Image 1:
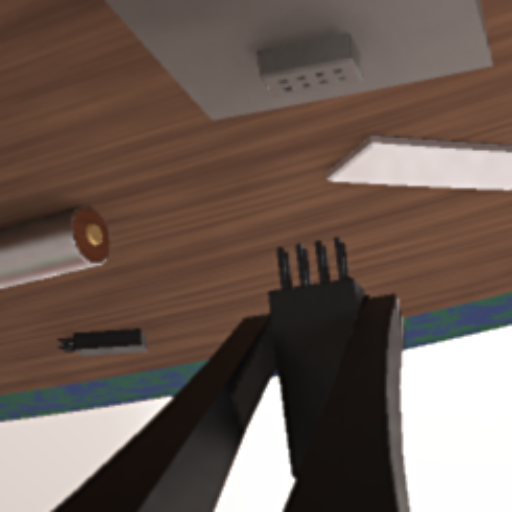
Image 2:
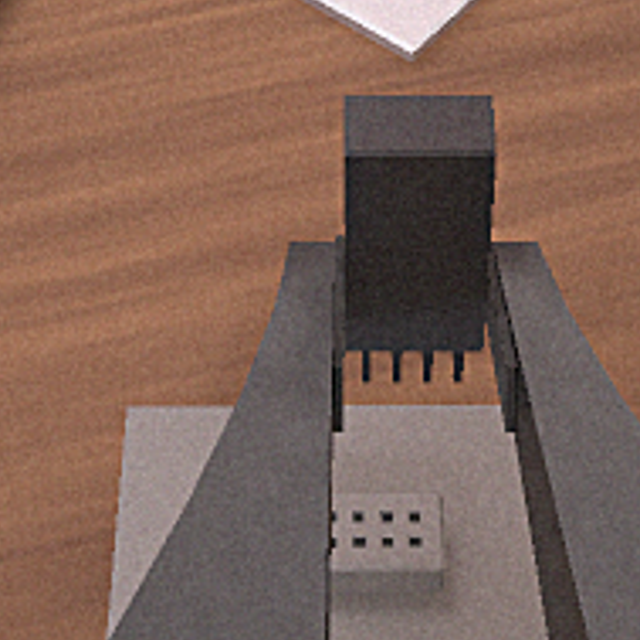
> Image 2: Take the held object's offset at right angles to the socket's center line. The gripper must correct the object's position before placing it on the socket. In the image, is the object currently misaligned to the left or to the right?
To the right
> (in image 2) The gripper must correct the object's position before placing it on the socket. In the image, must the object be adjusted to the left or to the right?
To the left
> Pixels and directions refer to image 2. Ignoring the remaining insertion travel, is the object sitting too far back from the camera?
Yes.
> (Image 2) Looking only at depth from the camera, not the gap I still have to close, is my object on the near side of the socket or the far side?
It's on the far side.
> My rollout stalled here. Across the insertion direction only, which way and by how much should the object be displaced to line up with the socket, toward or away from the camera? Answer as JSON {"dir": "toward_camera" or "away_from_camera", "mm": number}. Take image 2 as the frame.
{"dir": "toward_camera", "mm": 1}
